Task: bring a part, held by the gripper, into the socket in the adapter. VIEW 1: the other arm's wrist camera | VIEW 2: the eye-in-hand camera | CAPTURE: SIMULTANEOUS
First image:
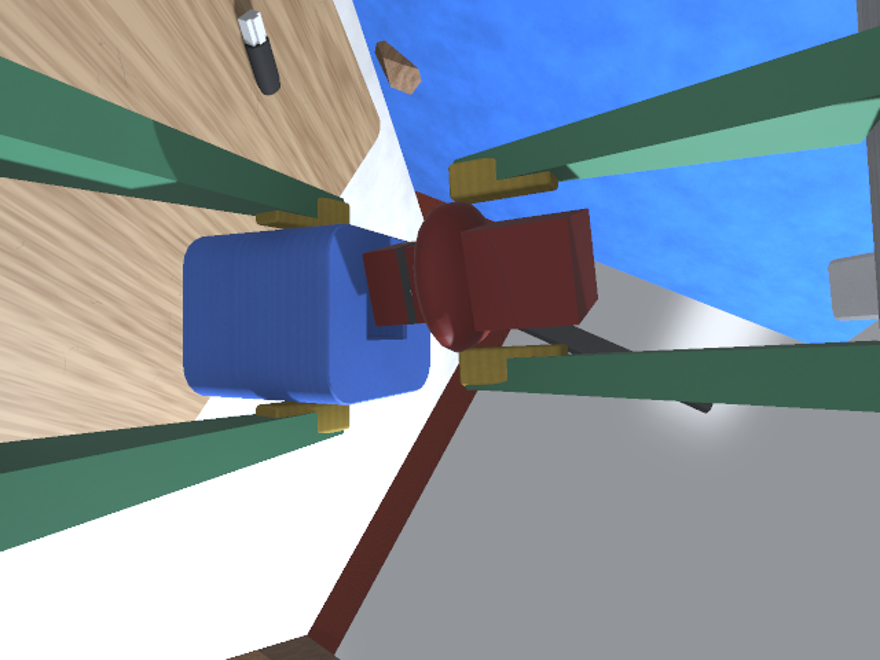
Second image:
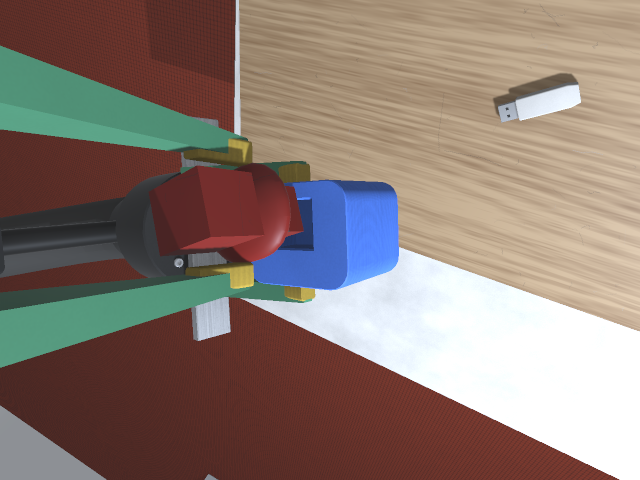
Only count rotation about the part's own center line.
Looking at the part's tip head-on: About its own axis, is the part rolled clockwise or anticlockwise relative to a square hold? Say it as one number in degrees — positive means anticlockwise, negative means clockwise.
-14.9
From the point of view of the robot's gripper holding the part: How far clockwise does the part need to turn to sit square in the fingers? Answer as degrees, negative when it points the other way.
+14.9
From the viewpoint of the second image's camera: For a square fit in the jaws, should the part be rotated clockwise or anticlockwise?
clockwise
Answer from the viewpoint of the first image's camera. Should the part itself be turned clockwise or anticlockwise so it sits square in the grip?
clockwise
